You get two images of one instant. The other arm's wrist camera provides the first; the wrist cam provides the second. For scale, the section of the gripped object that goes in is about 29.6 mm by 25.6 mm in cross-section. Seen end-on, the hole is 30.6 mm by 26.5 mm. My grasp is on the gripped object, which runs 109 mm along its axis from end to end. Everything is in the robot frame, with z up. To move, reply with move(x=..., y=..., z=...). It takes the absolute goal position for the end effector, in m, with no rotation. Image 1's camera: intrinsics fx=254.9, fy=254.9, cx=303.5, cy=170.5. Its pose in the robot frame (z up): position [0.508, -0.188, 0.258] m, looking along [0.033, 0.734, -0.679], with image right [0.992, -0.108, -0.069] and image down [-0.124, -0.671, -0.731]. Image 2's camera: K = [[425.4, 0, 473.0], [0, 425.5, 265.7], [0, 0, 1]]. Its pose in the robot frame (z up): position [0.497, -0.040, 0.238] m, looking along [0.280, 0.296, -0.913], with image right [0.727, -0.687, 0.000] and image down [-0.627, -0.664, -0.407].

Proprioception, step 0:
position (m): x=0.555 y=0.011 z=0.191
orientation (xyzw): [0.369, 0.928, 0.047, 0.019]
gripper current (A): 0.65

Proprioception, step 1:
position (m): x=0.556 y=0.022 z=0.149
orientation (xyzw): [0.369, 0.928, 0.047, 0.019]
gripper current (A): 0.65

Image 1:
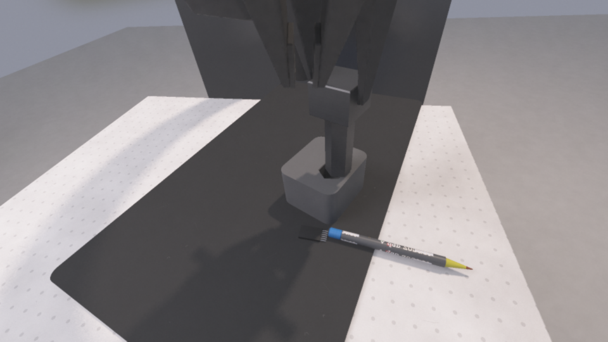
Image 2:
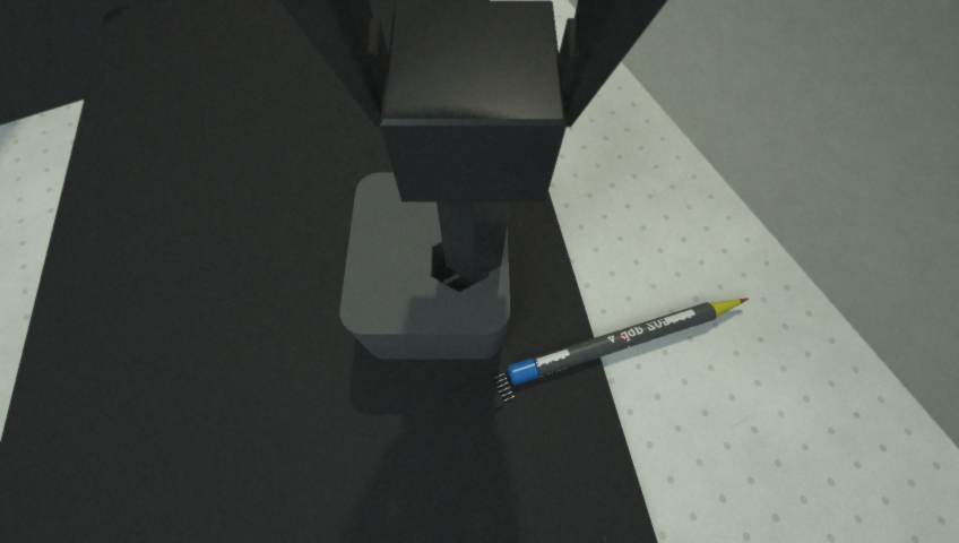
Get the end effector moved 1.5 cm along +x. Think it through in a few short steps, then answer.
Now at x=0.556 y=0.022 z=0.149
Move by x=0.015 y=0.000 z=0.000
x: 0.556 + 0.015 = 0.571
y: 0.022 + 0.000 = 0.022
z: 0.149 + 0.000 = 0.149
=> move(x=0.571, y=0.022, z=0.149)
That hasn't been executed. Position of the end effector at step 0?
x=0.555 y=0.011 z=0.191
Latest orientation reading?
[0.369, 0.928, 0.047, 0.019]
